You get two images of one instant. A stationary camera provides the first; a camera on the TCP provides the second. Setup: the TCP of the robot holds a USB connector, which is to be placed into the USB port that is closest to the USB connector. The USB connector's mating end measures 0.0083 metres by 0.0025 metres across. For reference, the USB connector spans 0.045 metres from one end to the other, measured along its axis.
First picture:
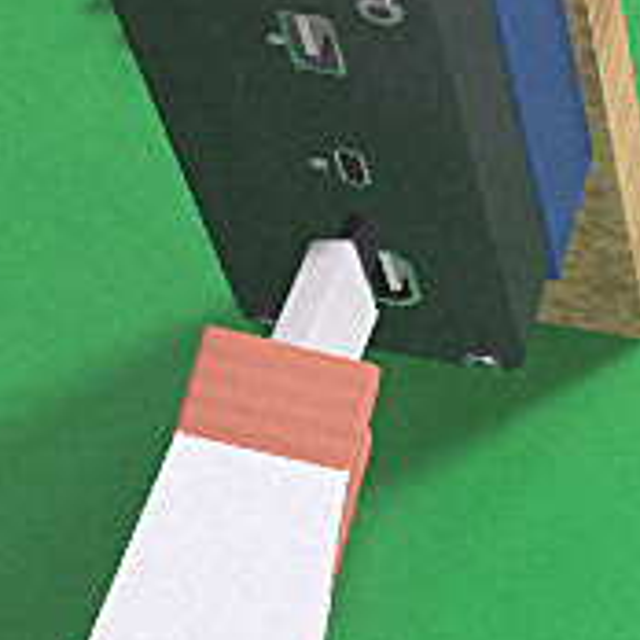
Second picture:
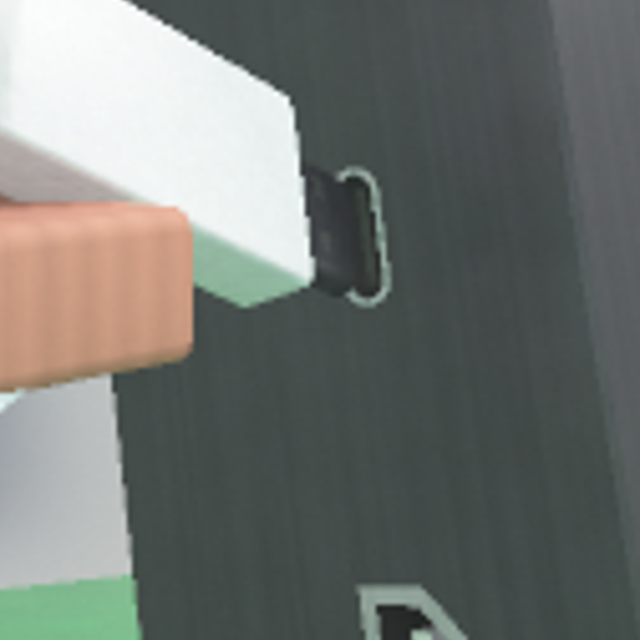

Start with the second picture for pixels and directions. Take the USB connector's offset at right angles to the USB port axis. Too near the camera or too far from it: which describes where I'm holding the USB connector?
Too near the camera.
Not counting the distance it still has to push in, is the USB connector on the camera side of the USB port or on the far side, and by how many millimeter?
On the camera side, 4 mm.
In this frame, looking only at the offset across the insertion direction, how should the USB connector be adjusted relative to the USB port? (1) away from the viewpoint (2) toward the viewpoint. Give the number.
1
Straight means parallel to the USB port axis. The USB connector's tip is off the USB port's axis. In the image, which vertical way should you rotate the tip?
Up
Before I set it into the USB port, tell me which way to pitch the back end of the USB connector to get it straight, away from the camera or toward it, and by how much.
Toward the camera by 2°
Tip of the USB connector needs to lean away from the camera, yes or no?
Yes
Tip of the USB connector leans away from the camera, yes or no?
No
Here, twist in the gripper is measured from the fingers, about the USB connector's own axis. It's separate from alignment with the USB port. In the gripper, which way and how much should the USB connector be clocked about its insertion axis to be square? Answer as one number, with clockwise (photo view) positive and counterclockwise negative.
24°
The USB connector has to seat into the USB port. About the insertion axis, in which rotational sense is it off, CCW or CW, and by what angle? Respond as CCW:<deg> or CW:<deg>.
CCW:11
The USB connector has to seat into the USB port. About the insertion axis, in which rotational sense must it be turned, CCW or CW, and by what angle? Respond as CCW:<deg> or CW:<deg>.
CW:11
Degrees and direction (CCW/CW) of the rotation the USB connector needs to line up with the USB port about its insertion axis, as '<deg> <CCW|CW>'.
11 CW
